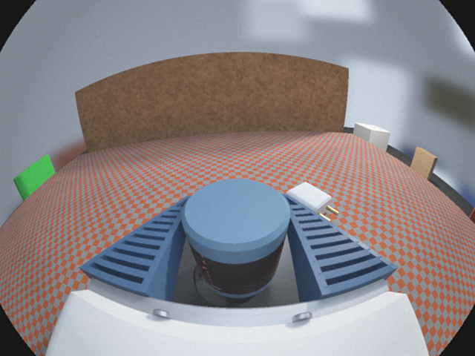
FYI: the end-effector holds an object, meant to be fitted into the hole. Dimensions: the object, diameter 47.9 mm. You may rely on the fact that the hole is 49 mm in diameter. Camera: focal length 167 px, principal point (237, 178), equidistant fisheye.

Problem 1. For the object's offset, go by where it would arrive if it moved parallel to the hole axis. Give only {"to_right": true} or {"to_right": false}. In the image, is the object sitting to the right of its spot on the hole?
{"to_right": true}
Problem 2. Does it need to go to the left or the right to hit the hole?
left
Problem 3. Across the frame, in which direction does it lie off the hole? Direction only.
right
